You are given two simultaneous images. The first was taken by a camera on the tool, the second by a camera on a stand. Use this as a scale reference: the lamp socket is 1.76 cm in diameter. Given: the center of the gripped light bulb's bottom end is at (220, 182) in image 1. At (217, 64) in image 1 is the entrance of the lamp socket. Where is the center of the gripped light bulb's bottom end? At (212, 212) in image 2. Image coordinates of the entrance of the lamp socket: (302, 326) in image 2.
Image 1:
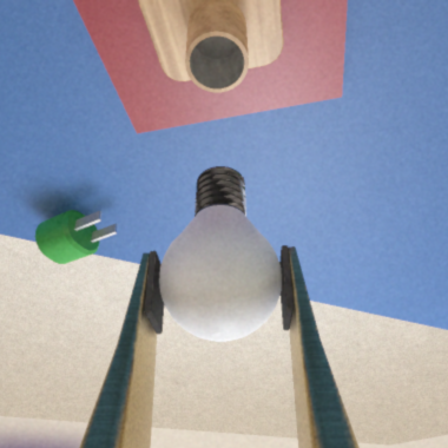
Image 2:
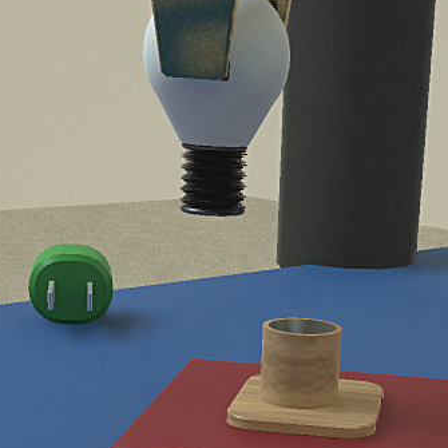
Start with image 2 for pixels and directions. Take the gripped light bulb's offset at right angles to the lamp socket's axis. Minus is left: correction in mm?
24.0 mm
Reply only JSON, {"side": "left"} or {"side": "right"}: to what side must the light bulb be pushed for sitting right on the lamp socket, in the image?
{"side": "right"}
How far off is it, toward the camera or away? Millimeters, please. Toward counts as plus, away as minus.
-7.9 mm
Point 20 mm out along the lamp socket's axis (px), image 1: (216, 105)
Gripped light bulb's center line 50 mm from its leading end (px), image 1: (220, 316)
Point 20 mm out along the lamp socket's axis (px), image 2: (306, 248)
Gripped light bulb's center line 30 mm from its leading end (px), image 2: (216, 89)
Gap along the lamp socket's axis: 26.7 mm
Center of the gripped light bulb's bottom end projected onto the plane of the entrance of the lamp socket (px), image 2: (209, 315)
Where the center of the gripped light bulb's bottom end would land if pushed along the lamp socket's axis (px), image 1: (220, 129)
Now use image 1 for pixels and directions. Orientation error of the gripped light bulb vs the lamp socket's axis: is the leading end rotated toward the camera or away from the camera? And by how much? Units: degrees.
0°
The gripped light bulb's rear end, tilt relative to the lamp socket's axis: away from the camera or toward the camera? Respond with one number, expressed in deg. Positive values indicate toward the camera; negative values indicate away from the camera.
0
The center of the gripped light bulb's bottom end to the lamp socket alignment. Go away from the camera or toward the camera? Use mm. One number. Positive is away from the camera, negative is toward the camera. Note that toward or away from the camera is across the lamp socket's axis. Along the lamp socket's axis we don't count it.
-25.3
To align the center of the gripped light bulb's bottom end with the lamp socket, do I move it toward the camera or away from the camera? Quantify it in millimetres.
Toward, 25.3 mm
